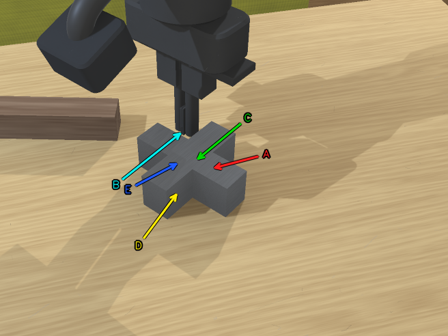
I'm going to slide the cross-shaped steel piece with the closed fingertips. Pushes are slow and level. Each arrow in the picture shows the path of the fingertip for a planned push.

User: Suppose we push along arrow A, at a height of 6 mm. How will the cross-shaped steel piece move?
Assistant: It slides, and turns counterclockwise by about 15° (seen from above).
